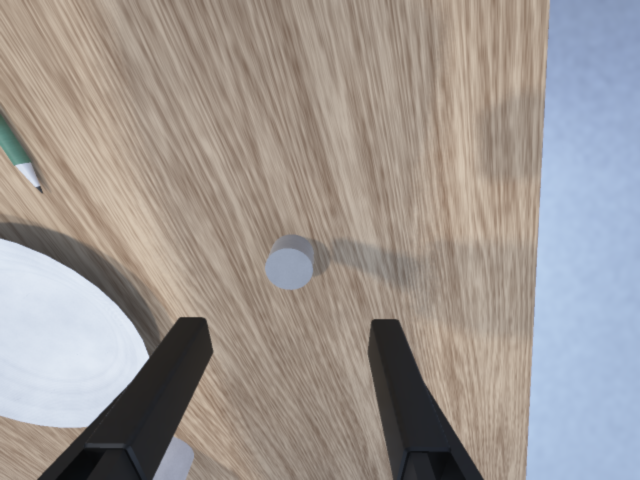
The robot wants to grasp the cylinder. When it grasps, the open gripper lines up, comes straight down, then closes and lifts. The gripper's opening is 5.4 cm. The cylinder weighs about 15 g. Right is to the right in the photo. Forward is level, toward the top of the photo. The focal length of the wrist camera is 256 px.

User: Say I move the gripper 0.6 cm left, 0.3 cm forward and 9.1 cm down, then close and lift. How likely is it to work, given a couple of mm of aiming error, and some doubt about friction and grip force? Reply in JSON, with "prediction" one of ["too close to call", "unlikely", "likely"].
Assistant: {"prediction": "unlikely"}

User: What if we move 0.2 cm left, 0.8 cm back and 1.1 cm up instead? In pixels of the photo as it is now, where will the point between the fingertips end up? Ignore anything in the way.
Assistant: (279, 383)

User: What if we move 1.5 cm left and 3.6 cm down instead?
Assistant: (267, 279)
